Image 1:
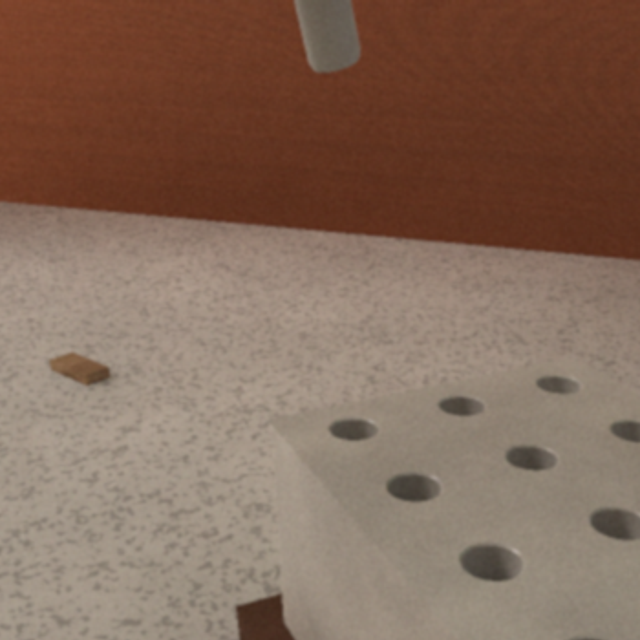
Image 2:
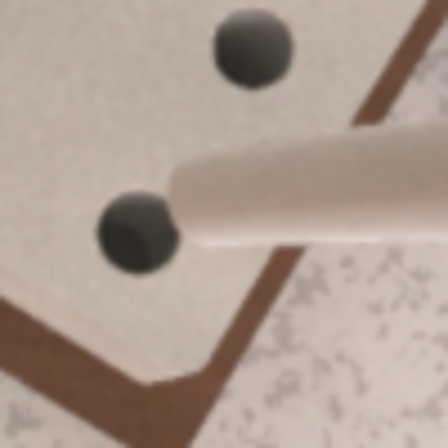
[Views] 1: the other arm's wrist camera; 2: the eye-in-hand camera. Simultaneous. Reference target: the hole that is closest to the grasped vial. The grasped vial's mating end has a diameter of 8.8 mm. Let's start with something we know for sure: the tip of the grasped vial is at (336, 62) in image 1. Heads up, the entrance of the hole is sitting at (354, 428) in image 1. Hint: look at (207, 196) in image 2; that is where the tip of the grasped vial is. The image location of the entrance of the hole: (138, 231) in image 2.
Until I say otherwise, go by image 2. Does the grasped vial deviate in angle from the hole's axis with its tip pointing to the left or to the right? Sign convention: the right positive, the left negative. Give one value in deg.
-17
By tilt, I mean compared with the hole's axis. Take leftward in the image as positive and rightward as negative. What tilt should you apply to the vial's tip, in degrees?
-17°
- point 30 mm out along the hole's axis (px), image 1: (353, 286)
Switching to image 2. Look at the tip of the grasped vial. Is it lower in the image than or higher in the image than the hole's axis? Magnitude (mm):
lower, 3 mm
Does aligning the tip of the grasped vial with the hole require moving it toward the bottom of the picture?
no
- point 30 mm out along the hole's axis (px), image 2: (162, 207)
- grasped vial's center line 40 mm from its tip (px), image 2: (425, 179)
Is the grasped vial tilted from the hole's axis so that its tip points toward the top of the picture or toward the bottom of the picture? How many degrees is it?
up, 3°
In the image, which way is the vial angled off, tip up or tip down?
Tip up
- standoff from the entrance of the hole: 67 mm
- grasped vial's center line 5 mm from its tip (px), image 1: (328, 29)
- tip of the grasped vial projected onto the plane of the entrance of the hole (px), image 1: (341, 426)
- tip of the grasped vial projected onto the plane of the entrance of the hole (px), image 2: (143, 255)
